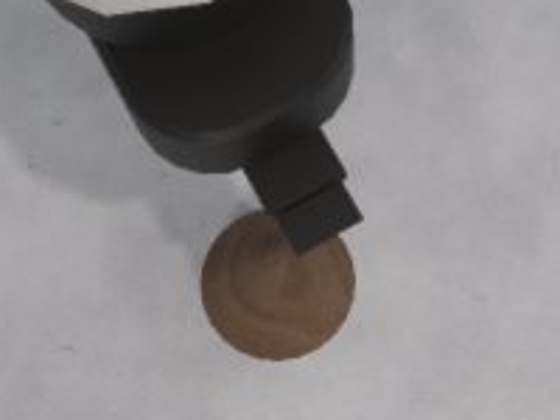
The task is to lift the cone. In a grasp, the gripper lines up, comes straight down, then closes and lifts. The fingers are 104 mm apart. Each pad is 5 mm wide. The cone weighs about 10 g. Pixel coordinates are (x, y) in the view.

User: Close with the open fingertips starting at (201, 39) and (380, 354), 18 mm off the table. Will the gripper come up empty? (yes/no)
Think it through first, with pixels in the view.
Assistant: Way in: clear.
Between the pads: nothing. They close 1 mm to the side of it.
Answer: yes
